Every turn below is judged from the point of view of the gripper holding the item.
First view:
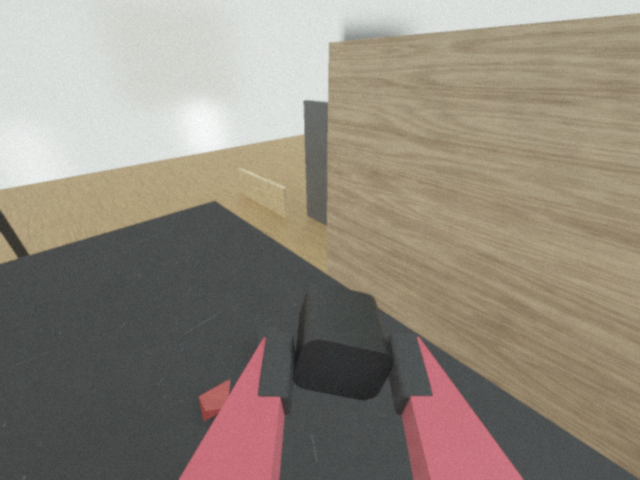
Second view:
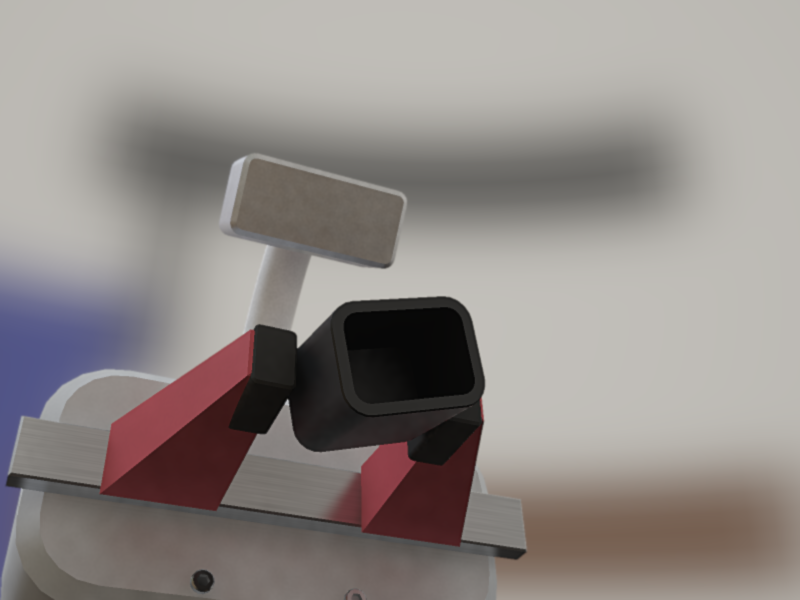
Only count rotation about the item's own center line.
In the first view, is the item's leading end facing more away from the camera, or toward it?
away
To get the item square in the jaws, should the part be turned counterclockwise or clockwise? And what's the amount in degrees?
counterclockwise, 16°
